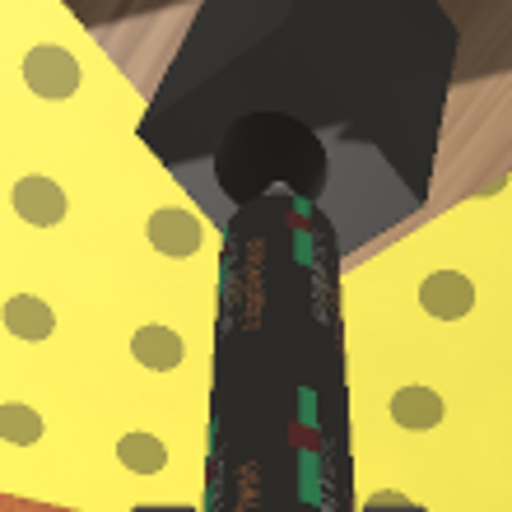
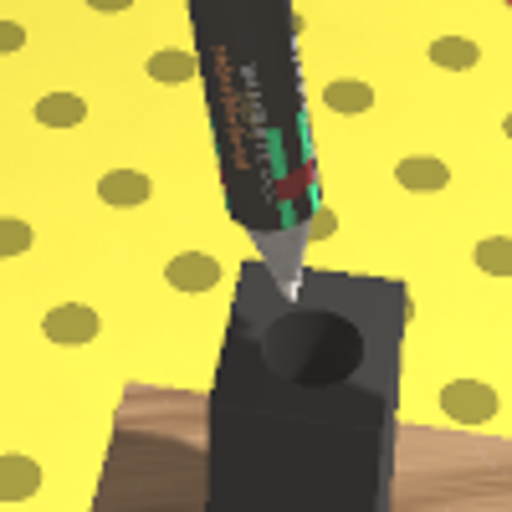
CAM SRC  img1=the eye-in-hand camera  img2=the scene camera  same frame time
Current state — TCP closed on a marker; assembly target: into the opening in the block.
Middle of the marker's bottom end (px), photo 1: (279, 186)
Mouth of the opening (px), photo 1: (270, 165)
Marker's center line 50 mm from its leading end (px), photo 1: (279, 350)
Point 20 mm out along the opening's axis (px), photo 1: (247, 228)
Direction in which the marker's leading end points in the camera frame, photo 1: [0.00, -0.55, 0.84]
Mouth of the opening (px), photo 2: (312, 346)
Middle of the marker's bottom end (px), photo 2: (291, 297)
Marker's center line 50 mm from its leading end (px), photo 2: (248, 58)
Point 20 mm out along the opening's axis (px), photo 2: (316, 262)
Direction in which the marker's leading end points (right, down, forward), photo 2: [0.16, 0.82, 0.54]
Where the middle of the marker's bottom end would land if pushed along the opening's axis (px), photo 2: (289, 343)
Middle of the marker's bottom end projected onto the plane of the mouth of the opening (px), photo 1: (291, 152)

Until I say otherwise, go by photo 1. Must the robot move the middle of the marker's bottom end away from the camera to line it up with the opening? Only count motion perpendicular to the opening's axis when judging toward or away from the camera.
Yes

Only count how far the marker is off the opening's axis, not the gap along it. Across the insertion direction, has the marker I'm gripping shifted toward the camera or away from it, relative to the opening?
It has shifted toward the camera.

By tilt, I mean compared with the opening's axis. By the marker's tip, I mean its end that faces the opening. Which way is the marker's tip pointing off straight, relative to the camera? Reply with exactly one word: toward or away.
away

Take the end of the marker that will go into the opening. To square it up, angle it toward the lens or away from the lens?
Toward the lens

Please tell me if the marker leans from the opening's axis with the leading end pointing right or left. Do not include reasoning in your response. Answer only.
Left

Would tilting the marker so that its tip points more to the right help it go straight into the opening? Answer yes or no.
yes
